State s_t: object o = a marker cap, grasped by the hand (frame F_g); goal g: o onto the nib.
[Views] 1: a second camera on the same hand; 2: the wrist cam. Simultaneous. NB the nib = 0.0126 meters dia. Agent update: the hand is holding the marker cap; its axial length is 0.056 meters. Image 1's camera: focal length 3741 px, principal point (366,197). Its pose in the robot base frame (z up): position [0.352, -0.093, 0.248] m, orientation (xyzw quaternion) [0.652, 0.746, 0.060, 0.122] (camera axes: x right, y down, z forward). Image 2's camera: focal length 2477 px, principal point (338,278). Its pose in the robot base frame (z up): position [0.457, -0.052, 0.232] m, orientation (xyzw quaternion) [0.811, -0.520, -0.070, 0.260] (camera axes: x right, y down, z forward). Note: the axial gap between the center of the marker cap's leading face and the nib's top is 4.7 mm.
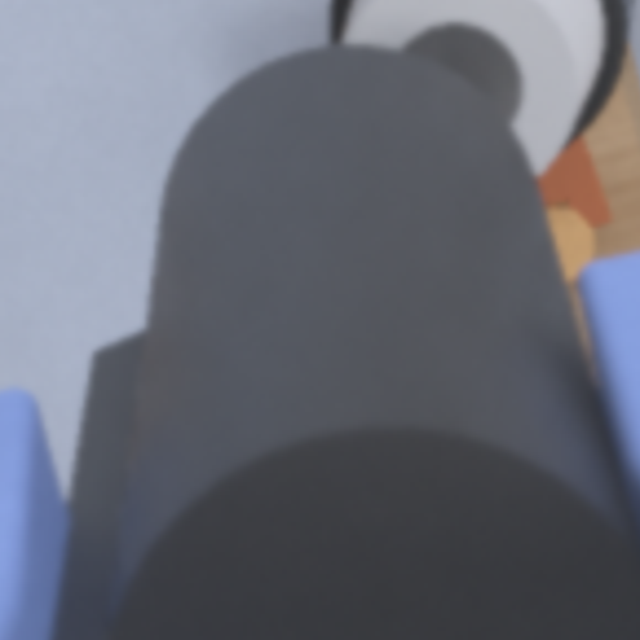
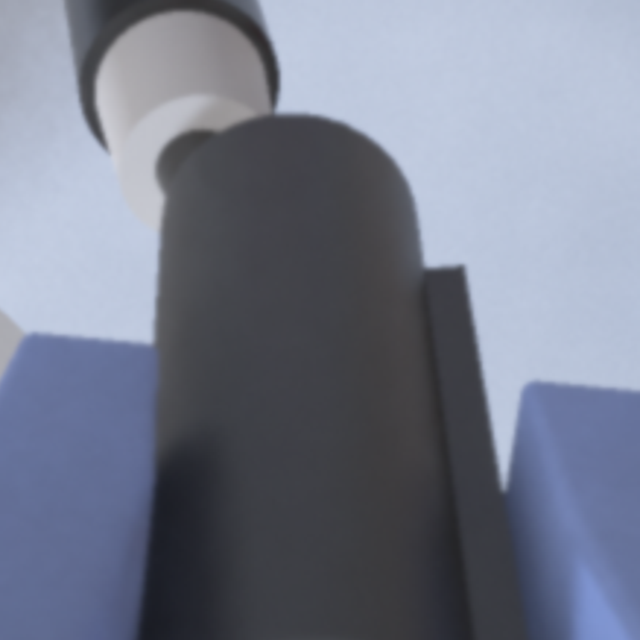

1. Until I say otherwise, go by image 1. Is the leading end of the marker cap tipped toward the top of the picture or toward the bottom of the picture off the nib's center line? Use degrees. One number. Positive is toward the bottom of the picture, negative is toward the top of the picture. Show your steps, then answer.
Leading end at (351,229)
30 mm back along its center line: (367,436)
If it were straight, that would be at (261,444)
The difference has a component of 8.9 px toward the top of the picture
At about 26.46 px/mm, that's 8.9 / 26.46 = 0.3 mm
Its rear end leans asin(0.3 / 30) = 1° that way, so its leading end points toward the bottom of the picture
Answer: 1
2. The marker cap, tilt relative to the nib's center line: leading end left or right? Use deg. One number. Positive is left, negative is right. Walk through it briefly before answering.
Leading end at (351,229)
30 mm back along its center line: (367,436)
If it were straight, that would be at (261,444)
The difference has a component of 105.6 px right
At about 27.82 px/mm, that's 105.6 / 27.82 = 3.8 mm
Its rear end leans asin(3.8 / 30) = 7° that way, so its leading end points left
Answer: 7
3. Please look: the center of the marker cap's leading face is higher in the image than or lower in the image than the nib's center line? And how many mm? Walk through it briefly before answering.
Leading end at (351,229), nib at (440,129)
Gap along the axis ≈ 4.7 mm
Pushed straight on, it lands at (362,203)
Its miss has a component of 75.2 px toward the bottom of the picture
Scale that way ≈ 21.65 px/mm
Offset = 75.2 / 21.65 = 3.5 mm
Answer: 3.5 mm lower
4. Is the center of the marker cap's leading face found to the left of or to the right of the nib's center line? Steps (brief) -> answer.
Leading end at (351,229), nib at (440,129)
Gap along the axis ≈ 4.7 mm
Pushed straight on, it lands at (362,203)
Its miss has a component of 78.2 px left
Scale that way ≈ 22.37 px/mm
Offset = 78.2 / 22.37 = 3.5 mm
Answer: left
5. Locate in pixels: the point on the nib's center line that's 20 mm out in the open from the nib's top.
(397,247)
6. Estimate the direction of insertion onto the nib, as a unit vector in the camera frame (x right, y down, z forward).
[0.10, -0.25, 0.96]
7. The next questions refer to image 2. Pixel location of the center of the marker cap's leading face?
(289,228)
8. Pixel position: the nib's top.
(213,227)
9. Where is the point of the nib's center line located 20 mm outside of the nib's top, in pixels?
(251,387)
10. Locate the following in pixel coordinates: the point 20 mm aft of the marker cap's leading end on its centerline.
(295,386)
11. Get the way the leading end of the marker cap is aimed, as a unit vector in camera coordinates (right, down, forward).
[-0.03, -0.47, 0.88]
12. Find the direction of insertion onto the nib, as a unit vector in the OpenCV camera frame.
[-0.16, -0.49, 0.86]
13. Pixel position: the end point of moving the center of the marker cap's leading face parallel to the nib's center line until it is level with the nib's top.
(279,195)
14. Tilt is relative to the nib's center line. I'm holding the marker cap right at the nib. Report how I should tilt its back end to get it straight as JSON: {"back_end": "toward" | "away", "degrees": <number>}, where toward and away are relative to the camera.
{"back_end": "away", "degrees": 3}
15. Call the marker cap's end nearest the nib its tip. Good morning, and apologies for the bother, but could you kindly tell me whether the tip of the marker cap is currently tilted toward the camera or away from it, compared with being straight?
Away
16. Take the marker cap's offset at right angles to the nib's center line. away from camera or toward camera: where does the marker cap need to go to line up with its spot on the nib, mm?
away from camera, 1.1 mm
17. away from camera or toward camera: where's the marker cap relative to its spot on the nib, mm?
toward camera, 1.1 mm
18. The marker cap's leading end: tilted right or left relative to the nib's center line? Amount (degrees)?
6° right
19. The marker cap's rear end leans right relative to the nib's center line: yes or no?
no
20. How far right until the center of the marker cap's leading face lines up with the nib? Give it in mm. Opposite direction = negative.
-4.8
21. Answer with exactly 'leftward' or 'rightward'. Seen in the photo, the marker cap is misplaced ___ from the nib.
rightward
